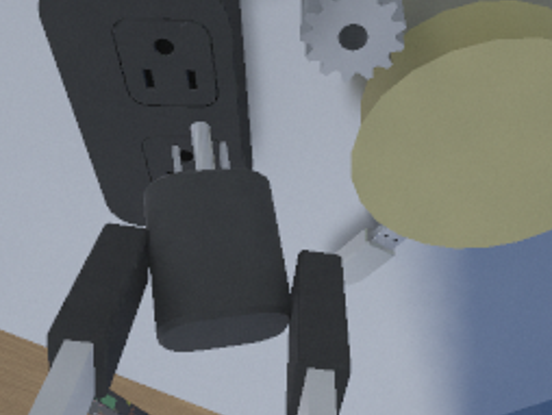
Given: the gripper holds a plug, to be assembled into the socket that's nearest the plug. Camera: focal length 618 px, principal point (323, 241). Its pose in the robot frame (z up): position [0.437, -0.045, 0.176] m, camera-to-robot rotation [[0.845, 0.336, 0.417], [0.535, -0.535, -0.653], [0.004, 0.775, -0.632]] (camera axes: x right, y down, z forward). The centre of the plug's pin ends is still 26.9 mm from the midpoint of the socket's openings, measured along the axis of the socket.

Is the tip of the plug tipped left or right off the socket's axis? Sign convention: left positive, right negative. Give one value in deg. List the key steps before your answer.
Tip at (199, 138)
50 mm back along its center line: (224, 315)
If it were straight, that would be at (171, 292)
The difference has a component of 60.3 px right
At about 4.45 px/mm, that's 60.3 / 4.45 = 13.6 mm
Its back end leans asin(13.6 / 50) = 16° that way, so its tip points left
Answer: 16
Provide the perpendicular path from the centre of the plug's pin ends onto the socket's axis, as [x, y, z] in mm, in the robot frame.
[-12.3, -2.8, 0.0]
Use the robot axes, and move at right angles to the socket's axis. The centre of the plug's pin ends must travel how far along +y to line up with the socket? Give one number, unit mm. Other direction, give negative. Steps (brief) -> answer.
Move right ≈ -12.6 mm, along [0.98, 0.22, 0.00]
Move to the far side ≈ 0.0 mm, along [0.22, -0.98, 0.00]
y: -12.6 × 0.22 + 0.0 × -0.98 = -2.8 mm
Answer: -2.8
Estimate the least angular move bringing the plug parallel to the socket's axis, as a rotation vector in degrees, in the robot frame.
[-7, -18, 0]
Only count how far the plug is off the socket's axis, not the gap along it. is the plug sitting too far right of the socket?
yes
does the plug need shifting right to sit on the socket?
no
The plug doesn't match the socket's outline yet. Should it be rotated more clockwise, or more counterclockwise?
It should be rotated more counterclockwise.
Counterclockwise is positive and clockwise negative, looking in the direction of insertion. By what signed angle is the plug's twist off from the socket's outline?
-8°
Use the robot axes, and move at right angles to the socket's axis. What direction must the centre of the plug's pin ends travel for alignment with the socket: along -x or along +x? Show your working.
Move right ≈ -12.6 mm, along [0.98, 0.22, 0.00]
Move to the far side ≈ 0.0 mm, along [0.22, -0.98, 0.00]
x: -12.6 × 0.98 + 0.0 × 0.22 = -12.3 mm
Answer: -x
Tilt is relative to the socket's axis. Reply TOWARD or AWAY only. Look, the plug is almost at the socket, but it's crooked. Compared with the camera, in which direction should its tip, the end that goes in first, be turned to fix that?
AWAY
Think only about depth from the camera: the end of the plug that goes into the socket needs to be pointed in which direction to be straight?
Away from the camera
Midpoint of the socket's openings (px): (167, 65)
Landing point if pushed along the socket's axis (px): (210, 77)
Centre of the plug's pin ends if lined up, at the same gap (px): (151, 126)
